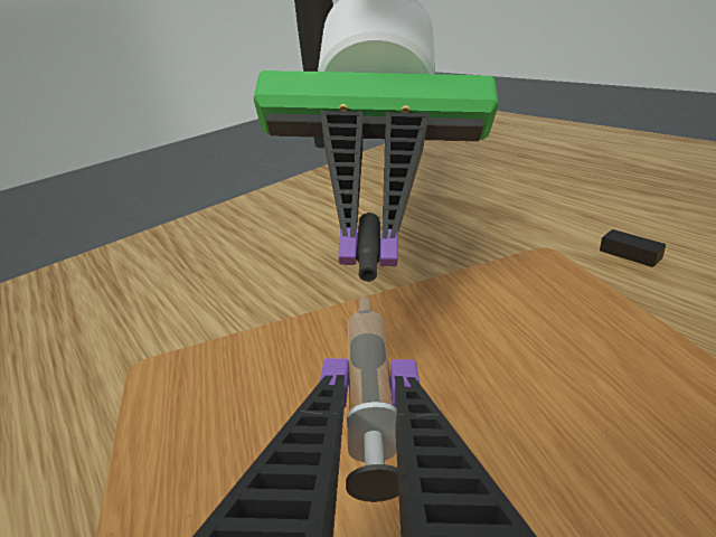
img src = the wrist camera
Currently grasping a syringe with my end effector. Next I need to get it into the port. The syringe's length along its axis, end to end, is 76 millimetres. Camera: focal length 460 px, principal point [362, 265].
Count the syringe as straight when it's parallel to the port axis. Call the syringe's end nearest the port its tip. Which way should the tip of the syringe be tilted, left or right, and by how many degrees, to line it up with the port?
Right, 4 degrees
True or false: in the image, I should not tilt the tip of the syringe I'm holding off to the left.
True
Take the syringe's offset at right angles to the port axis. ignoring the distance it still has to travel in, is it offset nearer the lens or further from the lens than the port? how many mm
nearer the lens, 9 mm
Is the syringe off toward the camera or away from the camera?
toward the camera
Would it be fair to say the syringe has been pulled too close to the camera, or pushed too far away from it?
pulled
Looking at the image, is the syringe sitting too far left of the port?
Yes
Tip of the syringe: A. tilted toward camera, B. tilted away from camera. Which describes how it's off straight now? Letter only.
B
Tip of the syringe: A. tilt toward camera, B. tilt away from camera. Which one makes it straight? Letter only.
A
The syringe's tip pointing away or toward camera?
away
